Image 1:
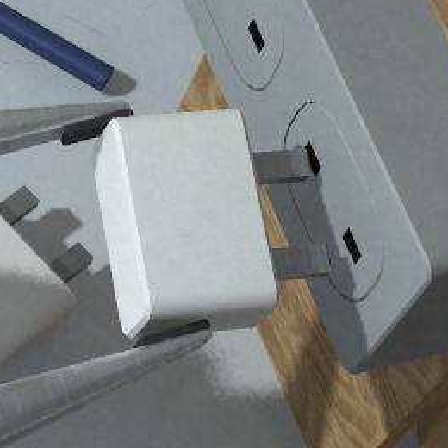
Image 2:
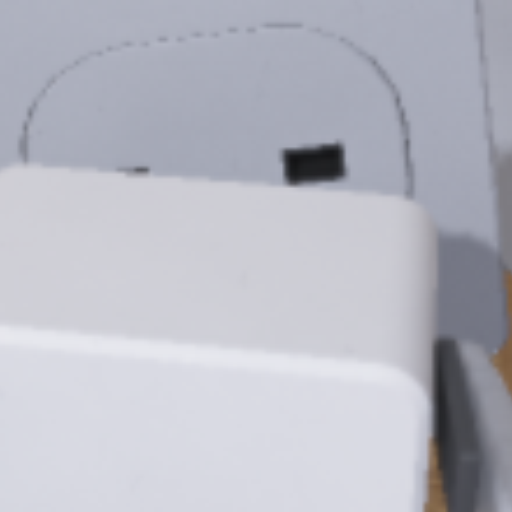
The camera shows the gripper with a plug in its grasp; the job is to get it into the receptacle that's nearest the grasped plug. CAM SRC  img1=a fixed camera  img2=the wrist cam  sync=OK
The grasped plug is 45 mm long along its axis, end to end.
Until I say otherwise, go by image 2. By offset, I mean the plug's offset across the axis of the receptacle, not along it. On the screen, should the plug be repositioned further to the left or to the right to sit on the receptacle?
It should be repositioned further to the left.

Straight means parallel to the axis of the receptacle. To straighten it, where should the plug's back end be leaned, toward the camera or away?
It should be leaned toward the camera.

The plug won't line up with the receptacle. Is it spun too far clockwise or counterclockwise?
It's spun 9° too far clockwise.

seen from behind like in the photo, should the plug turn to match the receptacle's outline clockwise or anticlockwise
anticlockwise

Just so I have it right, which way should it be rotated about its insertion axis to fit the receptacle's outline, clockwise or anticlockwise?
Anticlockwise

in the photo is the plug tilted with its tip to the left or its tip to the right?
right

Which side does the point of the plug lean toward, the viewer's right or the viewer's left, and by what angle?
The viewer's right, 9°
